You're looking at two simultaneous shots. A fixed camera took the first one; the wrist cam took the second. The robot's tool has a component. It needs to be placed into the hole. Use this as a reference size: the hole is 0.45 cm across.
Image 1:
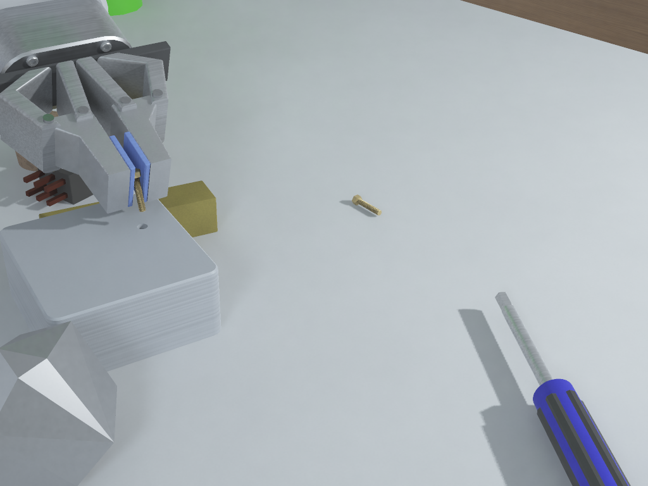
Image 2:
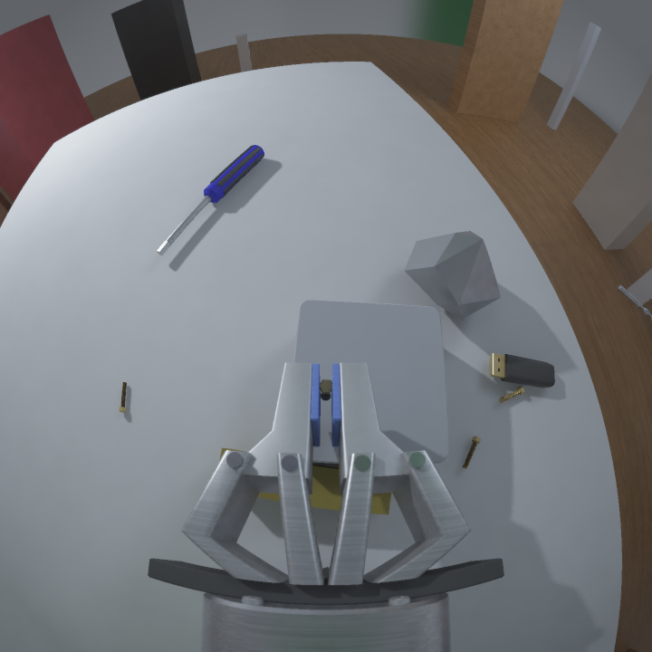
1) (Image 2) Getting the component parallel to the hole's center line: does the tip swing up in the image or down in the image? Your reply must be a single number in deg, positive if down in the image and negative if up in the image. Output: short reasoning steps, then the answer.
Tip at (324, 390)
10 mm back along its center line: (325, 388)
If it were straight, that would be at (324, 384)
The difference has a component of 3.5 px down in the image
At about 2.62 px/mm, that's 3.5 / 2.62 = 1.3 mm
Its top leans asin(1.3 / 10) = 7° that way, so its tip points up in the image
So: 7

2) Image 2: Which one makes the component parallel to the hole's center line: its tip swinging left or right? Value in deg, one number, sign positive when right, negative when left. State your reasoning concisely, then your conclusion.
Tip at (324, 390)
10 mm back along its center line: (325, 388)
If it were straight, that would be at (324, 384)
The difference has a component of 1.2 px right
At about 2.71 px/mm, that's 1.2 / 2.71 = 0.4 mm
Its top leans asin(0.4 / 10) = 2° that way, so its tip points left
So: 2
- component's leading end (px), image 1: (142, 210)
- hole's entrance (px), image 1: (142, 226)
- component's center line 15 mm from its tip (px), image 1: (135, 178)
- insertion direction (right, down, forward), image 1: [-0.02, 0.84, 0.54]
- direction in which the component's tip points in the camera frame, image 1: [0.09, 0.88, 0.46]
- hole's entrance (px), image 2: (325, 395)
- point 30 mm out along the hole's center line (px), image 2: (325, 378)
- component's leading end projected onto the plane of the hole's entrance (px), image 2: (324, 394)
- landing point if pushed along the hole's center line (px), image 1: (144, 226)
